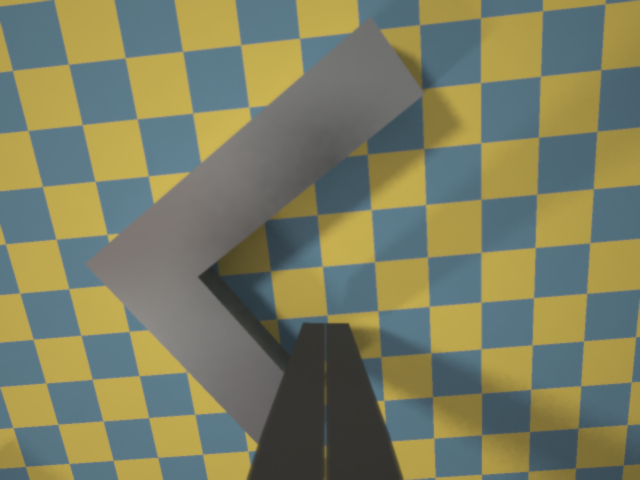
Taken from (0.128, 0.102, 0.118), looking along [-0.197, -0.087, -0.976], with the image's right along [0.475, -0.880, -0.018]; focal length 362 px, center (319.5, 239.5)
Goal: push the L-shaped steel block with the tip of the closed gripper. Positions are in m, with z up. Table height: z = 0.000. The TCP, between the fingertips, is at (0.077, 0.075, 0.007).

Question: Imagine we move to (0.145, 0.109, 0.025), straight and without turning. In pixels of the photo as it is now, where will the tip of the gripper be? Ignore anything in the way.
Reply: (334, 82)

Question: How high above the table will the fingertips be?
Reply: 0.025 m

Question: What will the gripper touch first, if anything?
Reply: Nothing

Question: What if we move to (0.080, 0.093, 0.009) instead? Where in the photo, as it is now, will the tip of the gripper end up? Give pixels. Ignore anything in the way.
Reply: (282, 307)

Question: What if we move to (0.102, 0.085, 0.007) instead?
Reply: (334, 258)

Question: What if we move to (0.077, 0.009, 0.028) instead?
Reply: (522, 470)

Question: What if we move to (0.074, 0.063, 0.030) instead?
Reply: (359, 405)
